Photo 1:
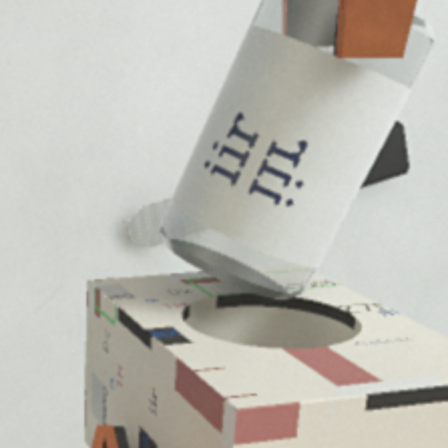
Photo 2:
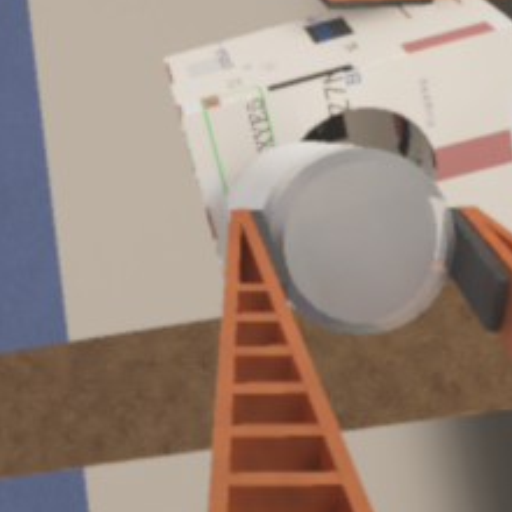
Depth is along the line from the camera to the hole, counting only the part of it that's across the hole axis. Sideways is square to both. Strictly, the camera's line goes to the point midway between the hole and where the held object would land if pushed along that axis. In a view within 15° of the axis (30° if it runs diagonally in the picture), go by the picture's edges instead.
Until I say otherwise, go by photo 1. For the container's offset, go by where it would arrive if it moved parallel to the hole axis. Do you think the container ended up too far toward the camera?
No
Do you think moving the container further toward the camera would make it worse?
No
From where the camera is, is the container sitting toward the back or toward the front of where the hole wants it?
back
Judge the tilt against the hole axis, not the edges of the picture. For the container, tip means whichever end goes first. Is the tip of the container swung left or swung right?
It's swung left.
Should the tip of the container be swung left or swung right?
It should be swung right.
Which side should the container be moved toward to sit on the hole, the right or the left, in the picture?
right
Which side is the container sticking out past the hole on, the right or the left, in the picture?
left
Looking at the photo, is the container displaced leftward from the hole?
Yes
